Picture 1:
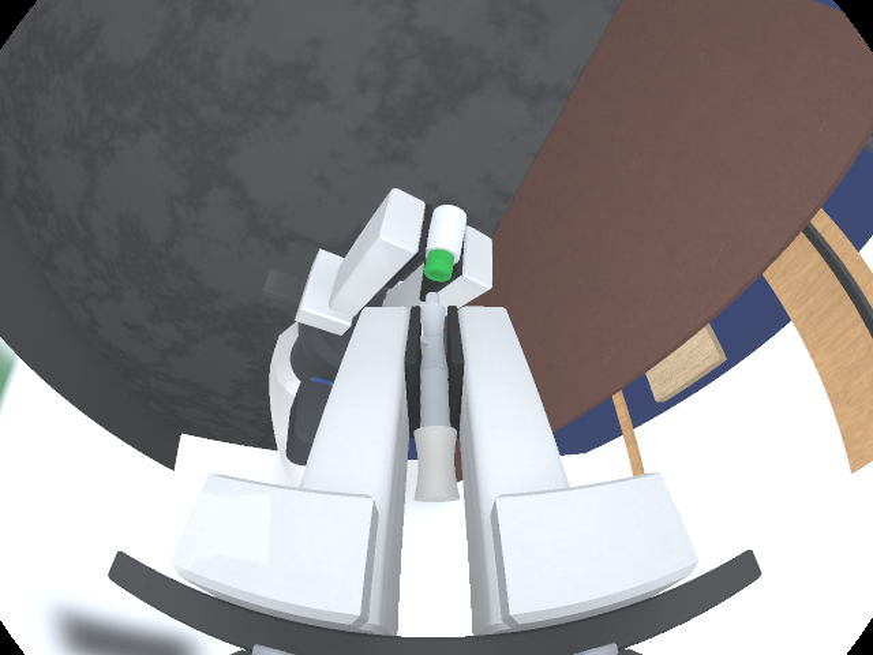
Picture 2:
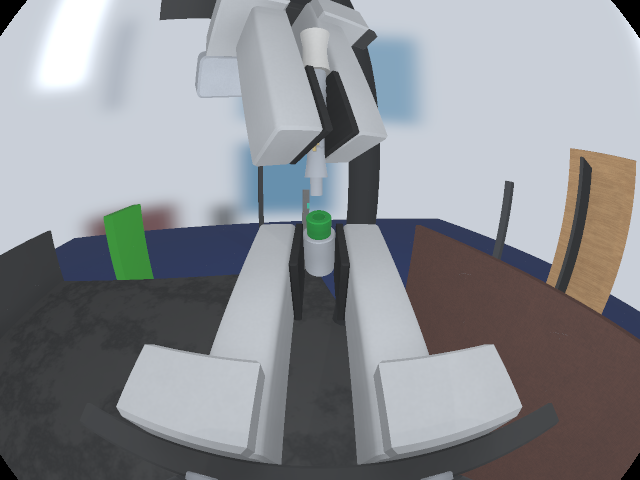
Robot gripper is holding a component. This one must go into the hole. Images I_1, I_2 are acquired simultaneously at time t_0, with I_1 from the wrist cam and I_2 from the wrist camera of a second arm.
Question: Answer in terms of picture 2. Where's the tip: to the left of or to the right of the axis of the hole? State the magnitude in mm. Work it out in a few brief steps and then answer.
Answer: Tip at [316, 195], hole at [318, 216]
Gap along the axis ≈ 7.5 mm
Pushed straight in, it lands at [316, 214]
Its miss has a component of 1.7 px to the left
Scale that way ≈ 2.98 px/mm
Offset = 1.7 / 2.98 = 0.6 mm
Final answer: left, 0.6 mm
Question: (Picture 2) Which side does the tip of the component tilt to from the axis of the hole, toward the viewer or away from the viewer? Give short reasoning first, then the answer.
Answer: If it were straight, the component would be seen about 61° from end-on
It's seen about 83° from end-on
Its tail end leans 83 - 61 = 22° away from the viewer, so its tip points toward the viewer
Final answer: toward
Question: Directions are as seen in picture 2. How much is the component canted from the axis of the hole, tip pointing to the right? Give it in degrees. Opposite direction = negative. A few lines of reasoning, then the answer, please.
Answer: Tip at [316, 195]
50 mm back along its center line: [314, 49]
If it were straight, that would be at [312, 29]
The difference has a component of 1.9 px to the right
At about 3.5 px/mm, that's 1.9 / 3.5 = 0.5 mm
Its tail end leans asin(0.5 / 50) = 1° that way, so its tip points to the left
Final answer: -1
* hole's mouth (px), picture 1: [437, 275]
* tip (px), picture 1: [432, 296]
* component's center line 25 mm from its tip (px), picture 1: [434, 371]
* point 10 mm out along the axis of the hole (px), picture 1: [430, 305]
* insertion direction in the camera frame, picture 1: [0.19, -0.94, 0.29]
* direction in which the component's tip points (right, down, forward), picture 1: [-0.02, -0.81, 0.58]
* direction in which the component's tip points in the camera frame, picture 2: [0.01, 0.94, 0.33]
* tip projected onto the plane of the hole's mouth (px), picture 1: [437, 273]
